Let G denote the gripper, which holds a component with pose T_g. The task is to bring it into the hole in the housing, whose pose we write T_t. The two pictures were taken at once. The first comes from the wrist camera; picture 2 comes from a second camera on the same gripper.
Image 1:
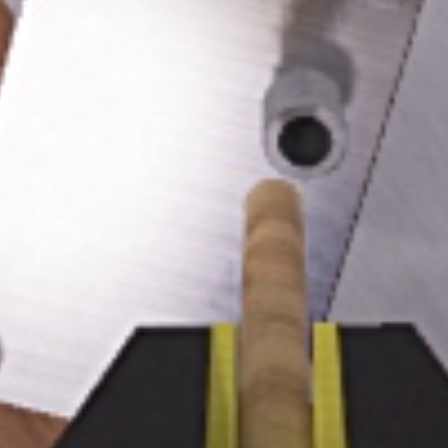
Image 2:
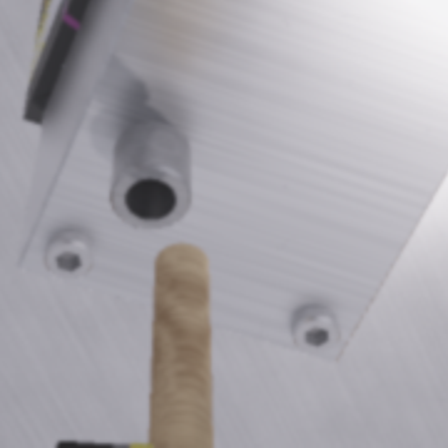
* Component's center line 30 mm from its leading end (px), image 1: [275, 404]
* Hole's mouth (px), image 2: [150, 199]
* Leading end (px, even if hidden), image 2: [181, 260]
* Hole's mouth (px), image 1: [305, 141]
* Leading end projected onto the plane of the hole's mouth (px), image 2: [182, 194]
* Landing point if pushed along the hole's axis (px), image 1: [272, 151]
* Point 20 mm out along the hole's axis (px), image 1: [311, 244]
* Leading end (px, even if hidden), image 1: [273, 201]
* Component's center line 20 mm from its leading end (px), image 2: [181, 416]
